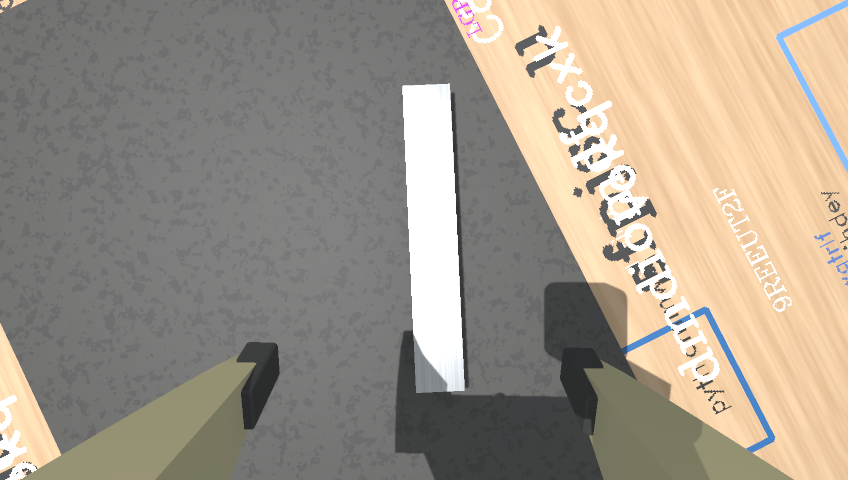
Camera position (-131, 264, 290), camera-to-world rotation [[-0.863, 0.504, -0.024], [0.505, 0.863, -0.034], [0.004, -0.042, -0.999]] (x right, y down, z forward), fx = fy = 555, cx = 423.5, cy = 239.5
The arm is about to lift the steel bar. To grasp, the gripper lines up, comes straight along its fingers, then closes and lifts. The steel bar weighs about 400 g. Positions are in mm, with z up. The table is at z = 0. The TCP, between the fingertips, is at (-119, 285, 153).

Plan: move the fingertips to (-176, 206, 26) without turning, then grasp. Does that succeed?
No

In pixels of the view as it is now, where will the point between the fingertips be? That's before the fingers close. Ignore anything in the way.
(441, 111)

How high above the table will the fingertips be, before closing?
26 mm
